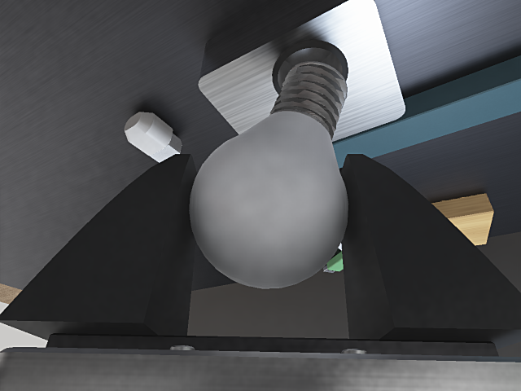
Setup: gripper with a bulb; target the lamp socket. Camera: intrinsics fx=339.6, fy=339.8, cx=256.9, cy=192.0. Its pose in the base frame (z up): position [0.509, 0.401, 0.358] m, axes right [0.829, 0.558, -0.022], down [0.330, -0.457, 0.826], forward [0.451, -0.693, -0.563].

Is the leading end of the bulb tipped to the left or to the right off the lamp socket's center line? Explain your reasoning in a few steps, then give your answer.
Leading end at (317, 84)
50 mm back along its center line: (275, 189)
If it were straight, that would be at (329, 185)
The difference has a component of 54.4 px to the left
At about 3.01 px/mm, that's 54.4 / 3.01 = 18.1 mm
Its rear end leans asin(18.1 / 50) = 21° that way, so its leading end points to the right
Answer: right

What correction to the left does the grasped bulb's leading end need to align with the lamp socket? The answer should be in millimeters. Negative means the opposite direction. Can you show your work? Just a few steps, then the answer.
Leading end at (317, 84), lamp socket at (309, 76)
Gap along the axis ≈ 8.8 mm
Pushed straight in, it lands at (315, 71)
Its miss has a component of 6.3 px to the right
Scale that way ≈ 2.42 px/mm
Offset = 6.3 / 2.42 = 2.6 mm
Answer: 2.6

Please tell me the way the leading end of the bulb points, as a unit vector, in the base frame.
[0.19, 0.32, -0.93]

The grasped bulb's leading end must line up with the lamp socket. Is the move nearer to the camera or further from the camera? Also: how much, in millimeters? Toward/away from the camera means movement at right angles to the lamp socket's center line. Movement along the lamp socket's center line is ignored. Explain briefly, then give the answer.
Leading end at (317, 84), lamp socket at (309, 76)
Gap along the axis ≈ 8.8 mm
Pushed straight in, it lands at (315, 71)
Its miss has a component of 4.5 px nearer to the camera
Scale that way ≈ 1.98 px/mm
Offset = 4.5 / 1.98 = 2.3 mm
Answer: further, 2.3 mm

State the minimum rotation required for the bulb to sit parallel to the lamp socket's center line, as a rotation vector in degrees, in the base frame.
[-19, 11, 0]

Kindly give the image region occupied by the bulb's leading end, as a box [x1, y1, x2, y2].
[289, 61, 346, 105]

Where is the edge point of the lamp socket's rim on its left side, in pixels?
(278, 82)

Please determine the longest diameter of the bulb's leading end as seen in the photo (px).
58 px

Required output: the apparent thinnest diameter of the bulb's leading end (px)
42 px

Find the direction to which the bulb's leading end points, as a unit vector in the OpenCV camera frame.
[0.36, -0.85, 0.39]
